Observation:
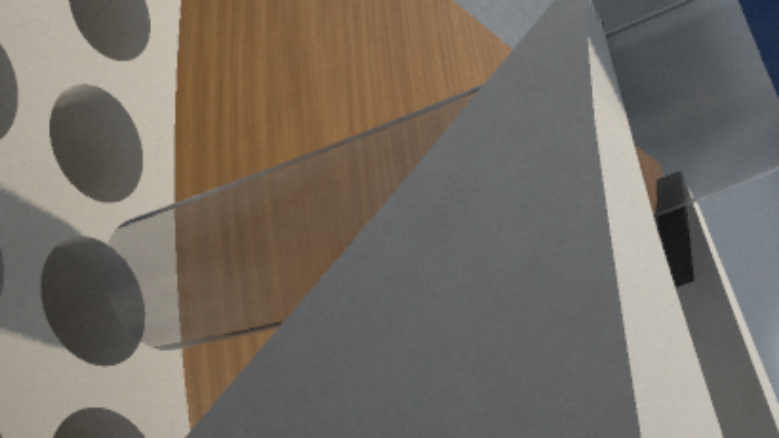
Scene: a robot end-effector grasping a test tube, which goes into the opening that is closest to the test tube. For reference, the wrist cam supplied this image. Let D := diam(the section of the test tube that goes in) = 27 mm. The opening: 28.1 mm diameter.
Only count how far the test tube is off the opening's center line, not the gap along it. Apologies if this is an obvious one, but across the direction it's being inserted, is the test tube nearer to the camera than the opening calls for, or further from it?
further

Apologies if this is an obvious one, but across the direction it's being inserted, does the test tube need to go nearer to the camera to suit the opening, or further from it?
nearer

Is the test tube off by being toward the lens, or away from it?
Away from the lens, 1.6 mm.
